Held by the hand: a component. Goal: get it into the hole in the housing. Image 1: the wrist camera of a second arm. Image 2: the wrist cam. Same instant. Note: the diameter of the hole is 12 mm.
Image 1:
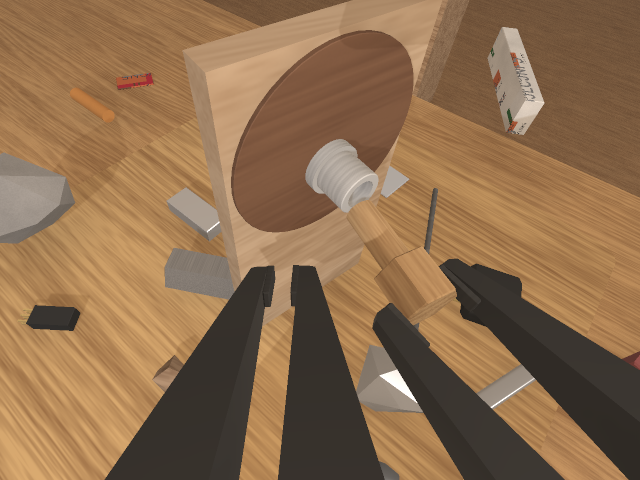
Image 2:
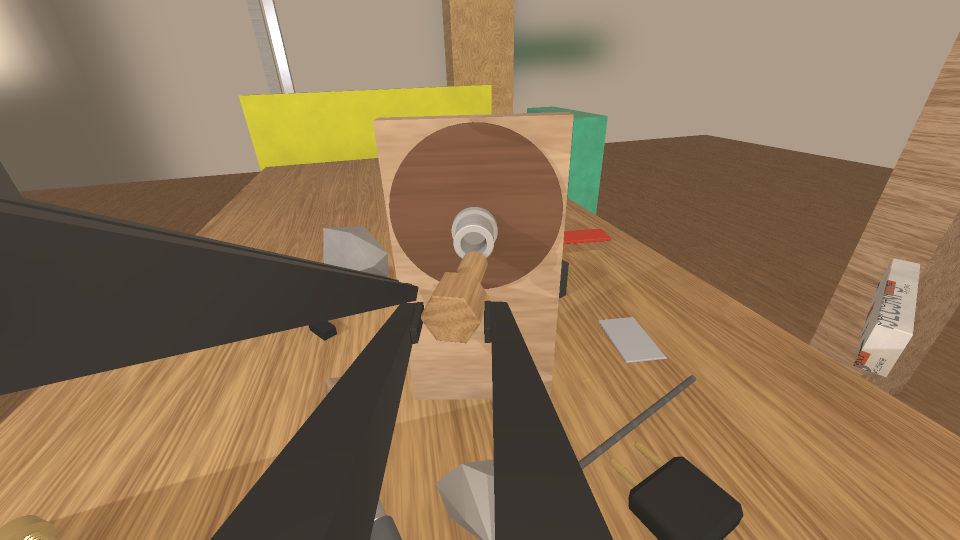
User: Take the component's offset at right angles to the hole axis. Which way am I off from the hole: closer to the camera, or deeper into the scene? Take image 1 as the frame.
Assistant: Deeper into the scene.

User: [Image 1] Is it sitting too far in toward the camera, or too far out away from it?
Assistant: Too far out away from it

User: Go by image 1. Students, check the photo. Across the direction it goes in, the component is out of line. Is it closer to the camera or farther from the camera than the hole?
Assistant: Farther

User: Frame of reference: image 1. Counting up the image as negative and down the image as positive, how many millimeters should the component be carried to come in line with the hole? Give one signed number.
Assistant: -5 mm

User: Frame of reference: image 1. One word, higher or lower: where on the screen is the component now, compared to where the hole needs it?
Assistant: lower

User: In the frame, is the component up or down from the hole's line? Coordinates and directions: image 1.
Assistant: It's down from the line in the frame.

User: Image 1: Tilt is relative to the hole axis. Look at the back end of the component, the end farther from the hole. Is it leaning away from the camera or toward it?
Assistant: Toward it

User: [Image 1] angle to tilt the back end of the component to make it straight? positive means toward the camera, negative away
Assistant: -5°

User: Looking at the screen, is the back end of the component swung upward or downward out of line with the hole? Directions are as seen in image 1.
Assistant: downward

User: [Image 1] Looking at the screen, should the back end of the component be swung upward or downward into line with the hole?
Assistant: upward

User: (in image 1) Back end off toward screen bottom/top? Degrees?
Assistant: Toward screen bottom, 9°
